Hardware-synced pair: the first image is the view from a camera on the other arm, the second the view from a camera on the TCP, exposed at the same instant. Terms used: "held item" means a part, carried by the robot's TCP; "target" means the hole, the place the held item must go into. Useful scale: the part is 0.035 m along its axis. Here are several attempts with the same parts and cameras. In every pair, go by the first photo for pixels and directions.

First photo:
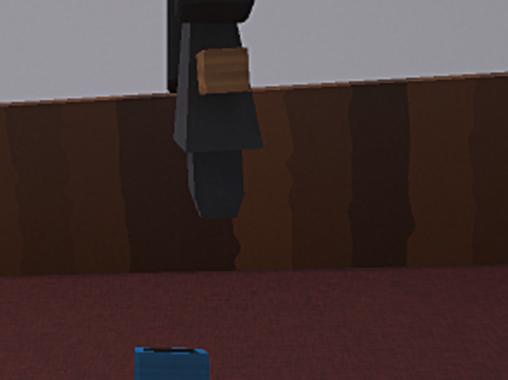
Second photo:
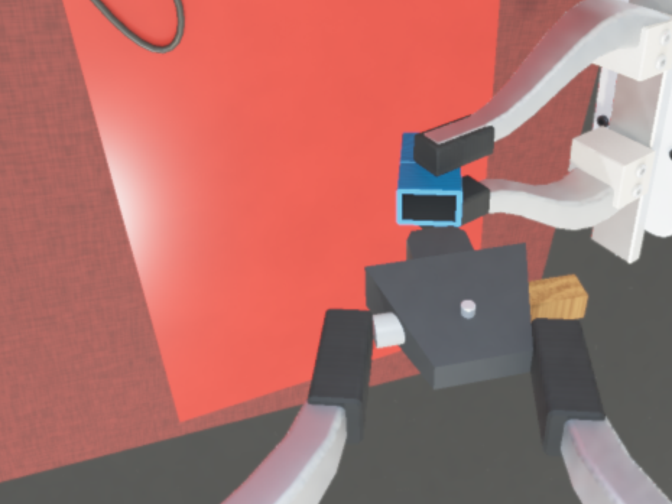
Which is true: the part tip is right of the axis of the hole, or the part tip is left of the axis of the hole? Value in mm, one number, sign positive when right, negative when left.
7.6
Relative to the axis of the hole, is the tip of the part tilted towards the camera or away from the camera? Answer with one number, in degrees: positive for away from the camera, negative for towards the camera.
15.7
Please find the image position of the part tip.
[216, 213]
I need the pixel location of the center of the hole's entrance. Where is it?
[170, 350]
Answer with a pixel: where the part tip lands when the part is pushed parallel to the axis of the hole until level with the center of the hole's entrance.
[218, 351]

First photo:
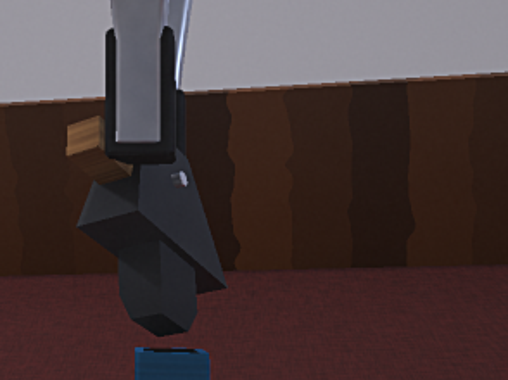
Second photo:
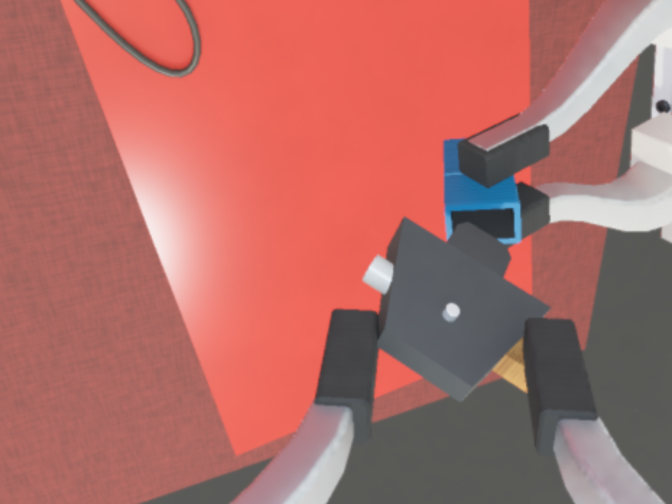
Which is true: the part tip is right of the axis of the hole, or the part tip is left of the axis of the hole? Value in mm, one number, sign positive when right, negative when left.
-1.6
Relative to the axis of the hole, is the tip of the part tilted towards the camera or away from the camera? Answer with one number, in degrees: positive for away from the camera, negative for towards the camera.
-21.0
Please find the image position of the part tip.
[159, 325]
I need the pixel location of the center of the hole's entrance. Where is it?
[170, 350]
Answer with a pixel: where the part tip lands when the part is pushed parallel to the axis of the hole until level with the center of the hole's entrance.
[160, 349]

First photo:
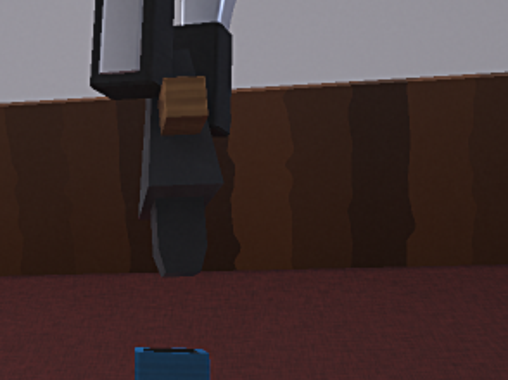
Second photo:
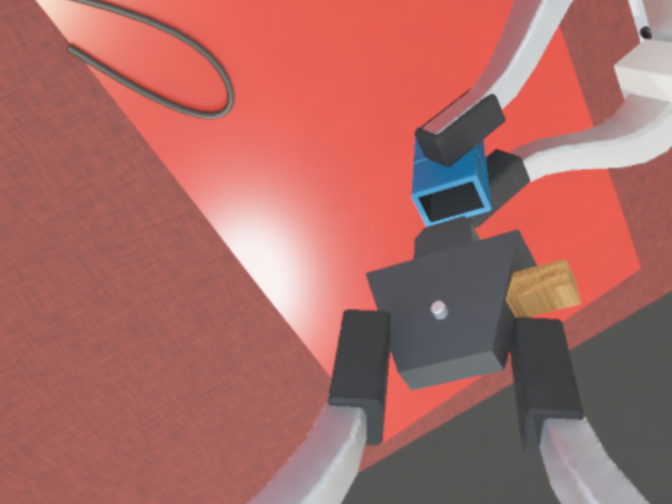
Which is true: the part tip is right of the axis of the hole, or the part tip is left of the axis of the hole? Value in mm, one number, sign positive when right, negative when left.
1.8
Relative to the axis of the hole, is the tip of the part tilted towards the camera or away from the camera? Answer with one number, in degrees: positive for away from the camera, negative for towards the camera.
-1.6
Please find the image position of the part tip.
[180, 274]
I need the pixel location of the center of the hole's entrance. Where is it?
[170, 350]
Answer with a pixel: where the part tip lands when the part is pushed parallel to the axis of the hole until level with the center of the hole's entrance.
[181, 350]

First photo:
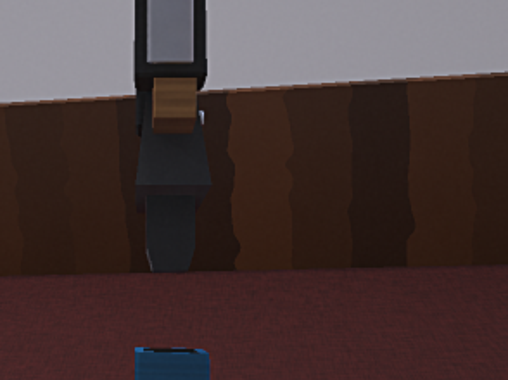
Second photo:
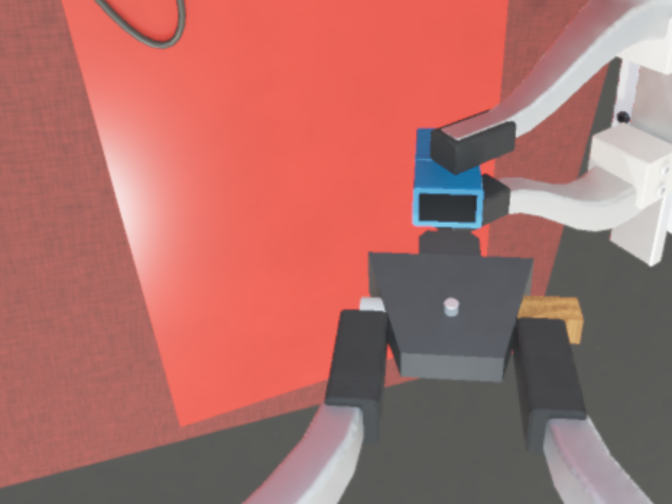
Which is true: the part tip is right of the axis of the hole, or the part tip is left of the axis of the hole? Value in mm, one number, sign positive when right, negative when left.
0.0
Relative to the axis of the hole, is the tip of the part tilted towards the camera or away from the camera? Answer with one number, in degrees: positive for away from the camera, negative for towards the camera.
0.0
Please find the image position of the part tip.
[169, 271]
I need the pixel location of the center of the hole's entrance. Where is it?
[170, 350]
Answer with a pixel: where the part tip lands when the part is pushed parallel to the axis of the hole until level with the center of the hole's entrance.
[170, 350]
